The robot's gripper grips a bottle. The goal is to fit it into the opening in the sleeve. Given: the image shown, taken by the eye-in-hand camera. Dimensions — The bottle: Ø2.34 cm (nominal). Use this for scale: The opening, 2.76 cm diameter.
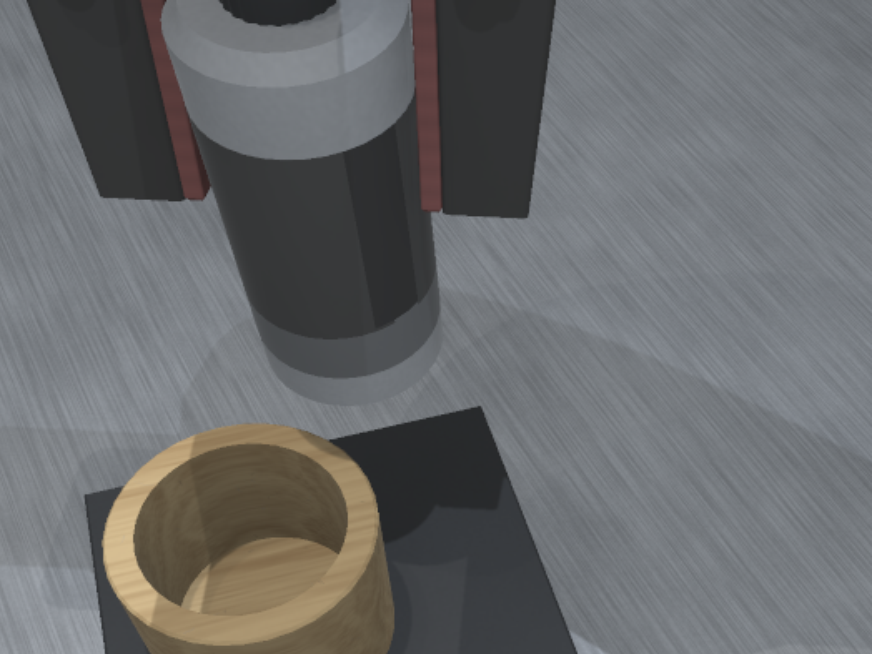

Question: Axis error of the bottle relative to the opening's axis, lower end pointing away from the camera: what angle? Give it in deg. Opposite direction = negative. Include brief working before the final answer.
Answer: Lower end at x=356, y=346
30 mm back along its center line: x=316, y=155
If it were straight, that would be at x=324, y=147
The difference has a component of 6.0 px toward the camera
At about 5.87 px/mm, that's 6.0 / 5.87 = 1.0 mm
Its rear end leans asin(1.0 / 30) = 2° that way, so its lower end points away from the camera
=> 2
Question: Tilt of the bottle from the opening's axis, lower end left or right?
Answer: Right
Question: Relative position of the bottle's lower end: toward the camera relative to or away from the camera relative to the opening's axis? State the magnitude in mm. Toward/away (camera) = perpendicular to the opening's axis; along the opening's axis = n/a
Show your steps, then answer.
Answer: Lower end at x=356, y=346, opening at x=241, y=525
Gap along the axis ≈ 10.0 mm
Pushed straight in, it lands at x=364, y=398
Its miss has a component of 98.6 px away from the camera
Scale that way ≈ 5.7 px/mm
Offset = 98.6 / 5.7 = 17.3 mm
=> Away, 17.3 mm
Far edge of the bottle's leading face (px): x=341, y=295
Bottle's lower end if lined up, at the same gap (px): x=224, y=477
